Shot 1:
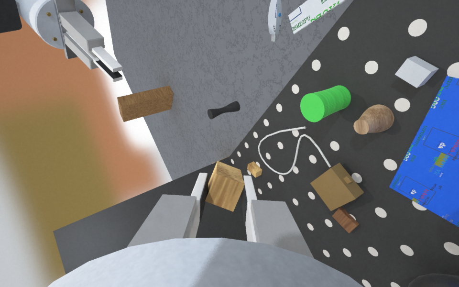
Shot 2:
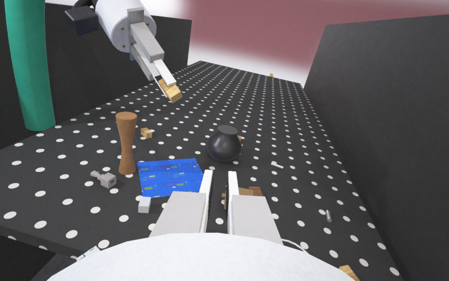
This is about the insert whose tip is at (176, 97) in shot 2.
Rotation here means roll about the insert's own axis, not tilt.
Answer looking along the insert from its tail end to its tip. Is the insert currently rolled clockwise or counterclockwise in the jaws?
Clockwise
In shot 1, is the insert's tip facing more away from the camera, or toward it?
Away
